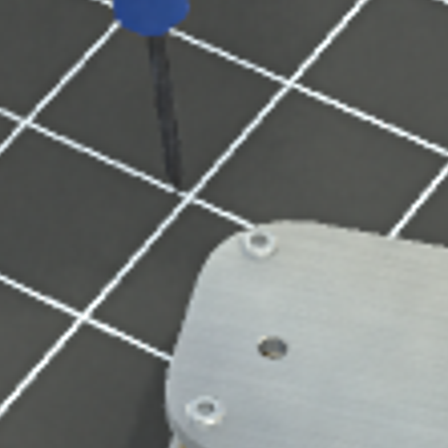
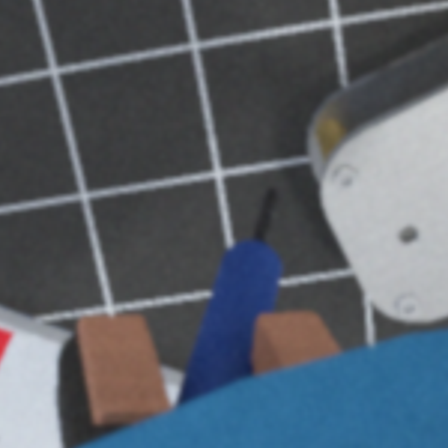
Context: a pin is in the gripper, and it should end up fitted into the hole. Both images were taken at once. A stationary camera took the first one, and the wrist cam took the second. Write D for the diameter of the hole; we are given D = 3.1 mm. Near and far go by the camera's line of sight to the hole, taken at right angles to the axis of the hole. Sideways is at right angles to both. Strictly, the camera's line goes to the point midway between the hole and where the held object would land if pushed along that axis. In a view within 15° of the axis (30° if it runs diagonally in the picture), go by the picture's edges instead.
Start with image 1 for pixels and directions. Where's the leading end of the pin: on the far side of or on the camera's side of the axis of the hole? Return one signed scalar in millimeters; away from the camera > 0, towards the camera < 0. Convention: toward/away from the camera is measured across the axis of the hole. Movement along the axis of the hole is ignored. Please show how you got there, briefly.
Image 1: tip at (177, 193), hole at (272, 347)
Image 2: tip at (273, 187), hole at (408, 235)
Let g be the gap along the axis, d the offset away from image 1's camera, and s the offset to the right in image 1
s ≈ -11.6 mm
In image 1 it looks 17.0 mm out along the axis: 0.67 g + 0.74 d + 0.01 s = 17.0
In image 2 it looks -14.7 mm out along the axis: 0.52 g - 0.83 d - 0.2 s = -14.7
Solving: g = 1.7 mm, d = 21.6 mm
=> 21.6
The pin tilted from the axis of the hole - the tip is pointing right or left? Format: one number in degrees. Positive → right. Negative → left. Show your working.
Tip at (177, 193)
20 mm back along its center line: (157, 51)
If it were straight, that would be at (183, 68)
The difference has a component of 27.0 px left
At about 9.05 px/mm, that's 27.0 / 9.05 = 3.0 mm
Its tail end leans asin(3.0 / 20) = 9° that way, so its tip points right
=> 9
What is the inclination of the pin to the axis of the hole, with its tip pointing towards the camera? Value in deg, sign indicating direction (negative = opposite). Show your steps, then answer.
If it were straight, the pin would be seen about 44° from end-on
It's seen about 53° from end-on
Its tail end leans 53 - 44 = 9° away from the camera, so its tip points towards the camera
=> 9
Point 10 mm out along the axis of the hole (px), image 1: (277, 286)
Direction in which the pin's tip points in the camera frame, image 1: [0.16, 0.75, 0.64]
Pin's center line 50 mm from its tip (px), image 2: (223, 369)
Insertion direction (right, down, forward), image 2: [0.13, -0.49, 0.86]
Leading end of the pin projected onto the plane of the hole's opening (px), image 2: (272, 182)
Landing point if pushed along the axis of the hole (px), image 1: (177, 202)
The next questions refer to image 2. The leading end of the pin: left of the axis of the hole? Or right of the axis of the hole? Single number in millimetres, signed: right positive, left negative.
-18.1
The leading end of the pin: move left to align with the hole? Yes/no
No
